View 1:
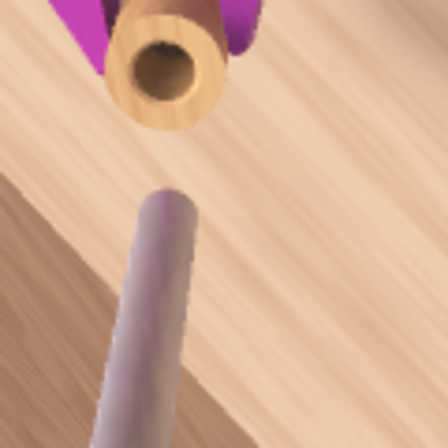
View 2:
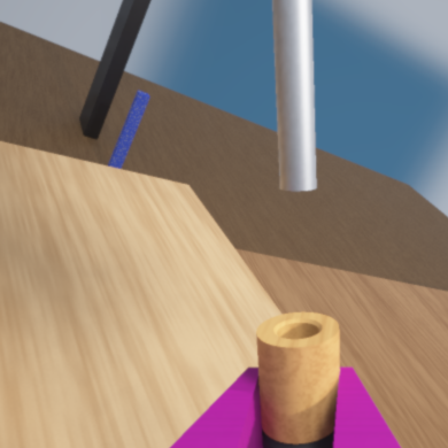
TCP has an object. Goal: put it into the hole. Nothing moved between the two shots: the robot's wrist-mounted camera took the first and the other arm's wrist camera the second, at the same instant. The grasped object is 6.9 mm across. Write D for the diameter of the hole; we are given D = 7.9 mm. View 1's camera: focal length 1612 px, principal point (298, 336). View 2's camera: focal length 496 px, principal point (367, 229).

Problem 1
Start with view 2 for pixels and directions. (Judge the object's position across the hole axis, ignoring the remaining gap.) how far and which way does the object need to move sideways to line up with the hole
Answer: 1 mm left

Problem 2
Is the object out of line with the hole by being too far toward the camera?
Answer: No

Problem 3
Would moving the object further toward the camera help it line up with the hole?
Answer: Yes
